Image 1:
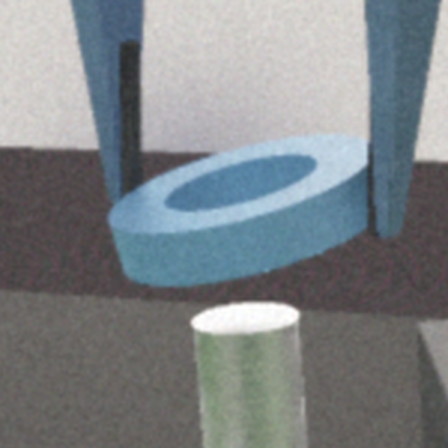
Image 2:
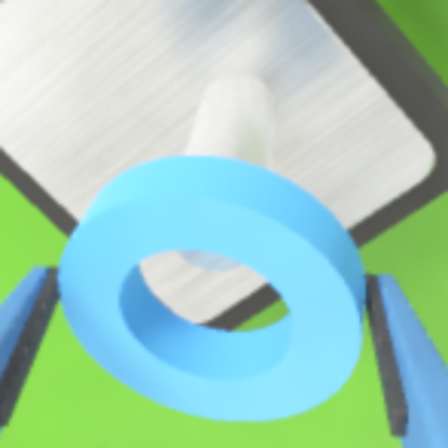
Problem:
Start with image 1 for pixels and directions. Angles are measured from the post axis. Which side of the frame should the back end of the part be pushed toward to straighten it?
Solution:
Right
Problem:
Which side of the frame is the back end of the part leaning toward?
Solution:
Left
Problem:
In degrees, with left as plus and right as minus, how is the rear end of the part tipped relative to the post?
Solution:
+10°
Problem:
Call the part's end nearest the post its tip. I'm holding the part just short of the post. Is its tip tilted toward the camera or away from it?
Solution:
Away from the camera.
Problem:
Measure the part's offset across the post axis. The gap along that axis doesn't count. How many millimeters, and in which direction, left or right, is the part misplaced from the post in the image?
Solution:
3 mm, right
